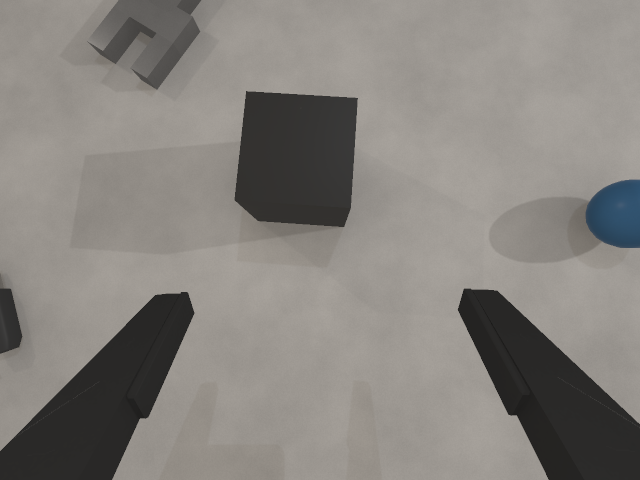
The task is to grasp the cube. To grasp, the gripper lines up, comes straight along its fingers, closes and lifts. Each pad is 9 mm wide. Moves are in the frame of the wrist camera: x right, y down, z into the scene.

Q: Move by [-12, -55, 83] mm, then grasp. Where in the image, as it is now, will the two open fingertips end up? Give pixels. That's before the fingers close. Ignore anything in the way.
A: [228, 176] and [373, 173]

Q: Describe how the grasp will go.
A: It's held firmly, and lifts cleanly.

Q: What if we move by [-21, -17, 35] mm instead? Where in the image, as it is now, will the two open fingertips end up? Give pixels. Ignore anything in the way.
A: [172, 244] and [370, 241]

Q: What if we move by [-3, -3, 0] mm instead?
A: [182, 291] and [451, 287]

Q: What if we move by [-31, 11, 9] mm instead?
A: [107, 330] and [352, 327]

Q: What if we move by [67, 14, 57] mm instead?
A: [377, 308] and [549, 305]

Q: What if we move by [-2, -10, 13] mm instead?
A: [202, 265] and [439, 262]

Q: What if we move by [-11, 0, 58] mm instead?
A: [216, 279] and [385, 276]

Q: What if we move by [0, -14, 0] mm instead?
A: [191, 256] and [460, 253]
